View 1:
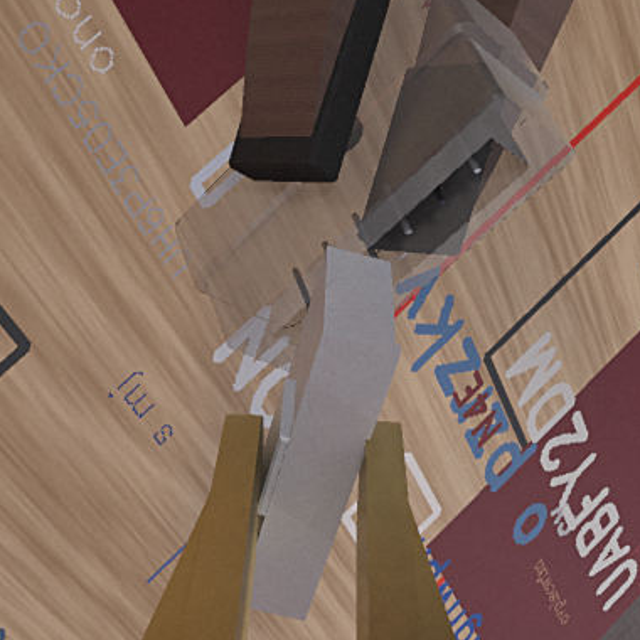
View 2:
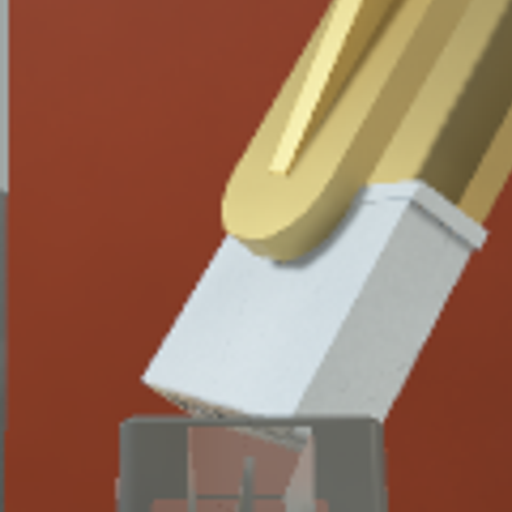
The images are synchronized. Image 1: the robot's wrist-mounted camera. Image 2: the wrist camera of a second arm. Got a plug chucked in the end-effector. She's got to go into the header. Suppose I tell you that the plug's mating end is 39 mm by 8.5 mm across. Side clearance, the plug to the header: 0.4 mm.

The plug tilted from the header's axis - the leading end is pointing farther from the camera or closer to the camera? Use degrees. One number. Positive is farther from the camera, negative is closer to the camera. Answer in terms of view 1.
29

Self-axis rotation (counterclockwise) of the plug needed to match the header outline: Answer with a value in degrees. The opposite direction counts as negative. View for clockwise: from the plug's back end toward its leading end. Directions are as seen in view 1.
-28

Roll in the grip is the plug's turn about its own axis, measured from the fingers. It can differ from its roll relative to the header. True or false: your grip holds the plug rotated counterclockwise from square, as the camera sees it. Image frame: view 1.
False

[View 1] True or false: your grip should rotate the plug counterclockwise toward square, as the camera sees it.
True

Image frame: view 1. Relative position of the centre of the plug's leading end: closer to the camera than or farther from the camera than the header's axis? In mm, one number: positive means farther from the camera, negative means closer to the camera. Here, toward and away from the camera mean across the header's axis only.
9

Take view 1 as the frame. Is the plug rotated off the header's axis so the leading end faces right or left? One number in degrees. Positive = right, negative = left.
10

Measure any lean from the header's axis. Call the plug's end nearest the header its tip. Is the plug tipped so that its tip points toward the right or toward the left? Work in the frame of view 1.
Its tip points toward the right.

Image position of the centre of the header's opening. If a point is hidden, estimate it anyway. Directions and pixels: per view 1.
(396, 254)

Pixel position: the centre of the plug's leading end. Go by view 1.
(318, 380)

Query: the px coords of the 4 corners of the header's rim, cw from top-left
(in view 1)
(271, 335), (491, 137), (530, 167), (315, 354)

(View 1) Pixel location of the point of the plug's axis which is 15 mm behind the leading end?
(315, 438)

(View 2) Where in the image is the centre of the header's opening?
(244, 466)

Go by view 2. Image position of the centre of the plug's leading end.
(234, 421)

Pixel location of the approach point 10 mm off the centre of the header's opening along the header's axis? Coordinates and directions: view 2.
(243, 354)

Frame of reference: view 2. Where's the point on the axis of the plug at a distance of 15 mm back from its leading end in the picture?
(303, 298)

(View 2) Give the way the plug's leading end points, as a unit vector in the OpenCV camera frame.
[-0.50, 0.80, -0.32]

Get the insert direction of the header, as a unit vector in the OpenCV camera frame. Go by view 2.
[0.00, 0.91, -0.42]

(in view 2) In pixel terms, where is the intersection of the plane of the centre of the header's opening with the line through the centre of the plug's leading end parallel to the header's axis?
(235, 493)

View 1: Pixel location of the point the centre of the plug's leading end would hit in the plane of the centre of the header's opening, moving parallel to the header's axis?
(302, 341)

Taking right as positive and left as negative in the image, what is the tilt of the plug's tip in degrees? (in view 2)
-30°

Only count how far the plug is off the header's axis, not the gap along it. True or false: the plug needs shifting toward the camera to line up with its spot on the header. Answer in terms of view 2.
True

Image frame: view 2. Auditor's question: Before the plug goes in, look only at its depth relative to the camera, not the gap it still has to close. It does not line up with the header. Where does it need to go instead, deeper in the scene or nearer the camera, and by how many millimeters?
Nearer the camera, 19 mm
